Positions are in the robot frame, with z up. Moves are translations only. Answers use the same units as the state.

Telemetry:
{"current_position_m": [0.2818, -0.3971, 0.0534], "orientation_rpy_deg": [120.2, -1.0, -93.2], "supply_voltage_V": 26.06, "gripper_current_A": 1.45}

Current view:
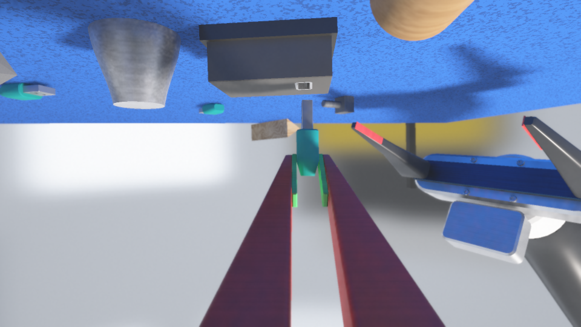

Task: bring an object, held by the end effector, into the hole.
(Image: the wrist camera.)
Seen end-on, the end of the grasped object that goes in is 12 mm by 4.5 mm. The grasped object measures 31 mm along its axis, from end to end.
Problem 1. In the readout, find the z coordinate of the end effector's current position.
0.0534 m

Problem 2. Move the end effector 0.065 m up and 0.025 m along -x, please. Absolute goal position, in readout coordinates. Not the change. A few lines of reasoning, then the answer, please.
Now at [0.2818, -0.3971, 0.0534]
Move by [-0.0250, 0.0000, 0.0650]
x: 0.2818 - 0.0250 = 0.2568
y: -0.3971 + 0.0000 = -0.3971
z: 0.0534 + 0.0650 = 0.1184
So: [0.2568, -0.3971, 0.1184]

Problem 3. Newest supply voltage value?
26.06 V
